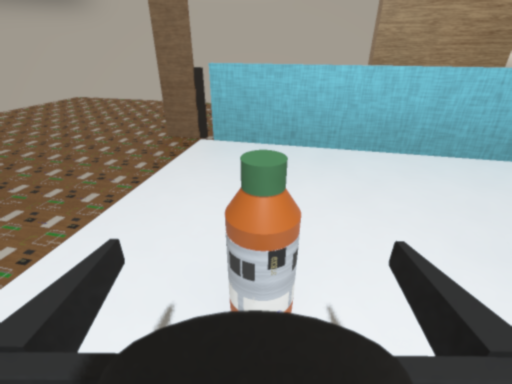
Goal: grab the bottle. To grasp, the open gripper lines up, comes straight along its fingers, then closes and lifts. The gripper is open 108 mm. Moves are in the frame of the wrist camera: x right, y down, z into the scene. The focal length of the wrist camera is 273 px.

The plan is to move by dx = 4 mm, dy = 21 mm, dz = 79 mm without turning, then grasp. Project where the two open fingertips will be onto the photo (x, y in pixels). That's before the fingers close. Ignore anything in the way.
[184, 256] and [340, 257]

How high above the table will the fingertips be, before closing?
53 mm

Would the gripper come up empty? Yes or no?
No

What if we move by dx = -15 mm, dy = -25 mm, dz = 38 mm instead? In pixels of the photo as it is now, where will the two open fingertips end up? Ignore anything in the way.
[129, 188] and [328, 190]

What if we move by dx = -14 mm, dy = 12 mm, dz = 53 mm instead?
[143, 250] and [323, 252]

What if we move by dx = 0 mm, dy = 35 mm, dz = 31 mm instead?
[152, 303] and [361, 305]

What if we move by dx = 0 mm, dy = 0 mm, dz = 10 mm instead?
[133, 245] and [379, 247]

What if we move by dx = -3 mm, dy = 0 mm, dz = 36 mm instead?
[149, 235] and [352, 237]

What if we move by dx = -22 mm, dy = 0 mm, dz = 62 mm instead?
[135, 229] and [307, 230]
